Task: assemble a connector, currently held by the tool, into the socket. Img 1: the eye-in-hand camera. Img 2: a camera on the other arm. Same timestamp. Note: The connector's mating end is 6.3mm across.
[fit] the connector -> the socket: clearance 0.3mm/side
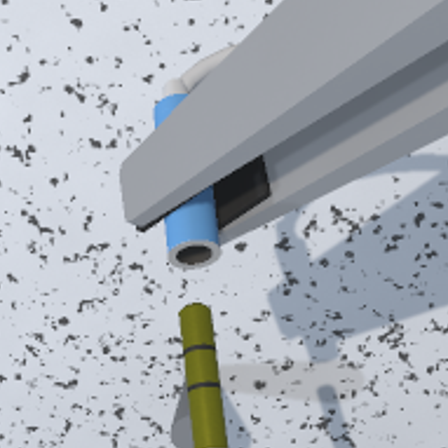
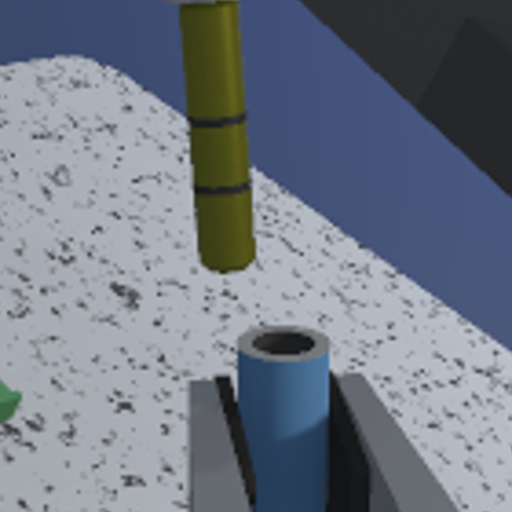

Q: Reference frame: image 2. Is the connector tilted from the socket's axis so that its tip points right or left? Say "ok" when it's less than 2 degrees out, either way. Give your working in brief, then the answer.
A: Tip at (228, 267)
20 mm back along its center line: (214, 89)
If it were straight, that would be at (227, 90)
The difference has a component of 13.1 px left
At about 9.4 px/mm, that's 13.1 / 9.4 = 1.4 mm
Its rear end leans asin(1.4 / 20) = 4° that way, so its tip points right
So: right
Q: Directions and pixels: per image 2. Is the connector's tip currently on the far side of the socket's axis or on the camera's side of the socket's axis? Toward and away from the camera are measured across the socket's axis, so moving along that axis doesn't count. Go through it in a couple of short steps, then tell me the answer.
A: Image 2: tip at (228, 267), socket at (283, 343)
Image 1: tip at (194, 307), socket at (194, 254)
Let g be the gap along the axis, d the offset away from image 2's camera, and s the offset to the right in image 2
s ≈ -6.1 mm
In image 2 it looks 8.3 mm out along the axis: 0.92 g + 0.38 d + 0.01 s = 8.3
In image 1 it looks -1.2 mm across the axis (right is positive): -0.85 d - 0.52 s = -1.2
Solving: g = 7.0 mm, d = 5.1 mm
So: far side
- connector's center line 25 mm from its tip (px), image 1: (208, 430)
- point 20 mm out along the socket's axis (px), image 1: (205, 349)
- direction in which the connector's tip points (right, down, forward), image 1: [-0.08, -0.95, 0.31]
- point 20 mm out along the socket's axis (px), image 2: (285, 165)
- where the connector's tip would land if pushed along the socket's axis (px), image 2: (228, 325)
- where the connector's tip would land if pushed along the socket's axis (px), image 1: (190, 276)
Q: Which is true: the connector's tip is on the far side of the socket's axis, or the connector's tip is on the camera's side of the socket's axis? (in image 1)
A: far side
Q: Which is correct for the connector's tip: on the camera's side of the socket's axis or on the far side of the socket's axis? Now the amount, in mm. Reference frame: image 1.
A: far side, 7.8 mm
